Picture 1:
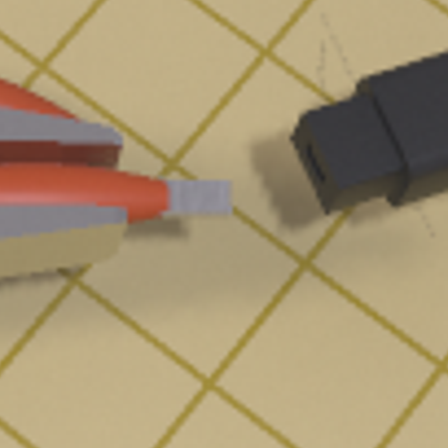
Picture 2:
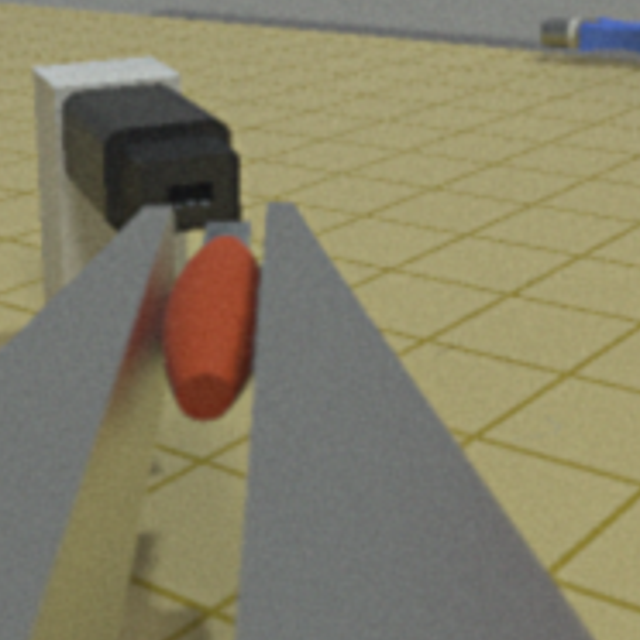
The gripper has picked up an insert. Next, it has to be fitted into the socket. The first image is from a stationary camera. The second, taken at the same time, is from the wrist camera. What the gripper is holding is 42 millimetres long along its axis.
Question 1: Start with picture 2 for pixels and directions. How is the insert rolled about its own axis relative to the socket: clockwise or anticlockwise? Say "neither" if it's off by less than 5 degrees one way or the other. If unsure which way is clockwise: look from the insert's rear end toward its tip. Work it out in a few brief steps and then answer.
Across its tip, its midline runs from [206, 230] to [252, 228]
Matched to the socket, that would run from [206, 230] to [252, 228]
So it's rolled about 0°
=> neither

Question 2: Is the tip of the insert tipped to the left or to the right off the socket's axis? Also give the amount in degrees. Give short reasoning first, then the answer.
Tip at [229, 229]
30 mm back along its center line: [214, 336]
If it were straight, that would be at [331, 319]
The difference has a component of 112.3 px to the left
At about 11.3 px/mm, that's 112.3 / 11.3 = 9.9 mm
Its rear end leans asin(9.9 / 30) = 19° that way, so its tip points to the right
=> Right, 19 degrees

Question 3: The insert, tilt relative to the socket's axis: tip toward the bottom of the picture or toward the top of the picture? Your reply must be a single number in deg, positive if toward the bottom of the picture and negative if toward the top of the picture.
-1
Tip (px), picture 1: [229, 198]
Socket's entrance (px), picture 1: [314, 163]
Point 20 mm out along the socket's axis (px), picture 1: [176, 208]
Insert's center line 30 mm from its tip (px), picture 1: [1, 196]
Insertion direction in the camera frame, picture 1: [0.93, -0.26, 0.24]
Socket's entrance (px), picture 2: [191, 194]
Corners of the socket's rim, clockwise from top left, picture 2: [167, 187], [213, 181], [214, 201], [168, 207]
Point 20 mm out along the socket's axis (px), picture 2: [244, 241]
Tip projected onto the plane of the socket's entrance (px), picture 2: [197, 201]
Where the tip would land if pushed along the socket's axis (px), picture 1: [315, 171]

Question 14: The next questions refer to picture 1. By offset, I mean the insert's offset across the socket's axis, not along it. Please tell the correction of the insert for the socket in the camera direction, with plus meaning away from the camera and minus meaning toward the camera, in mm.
-0.6 mm
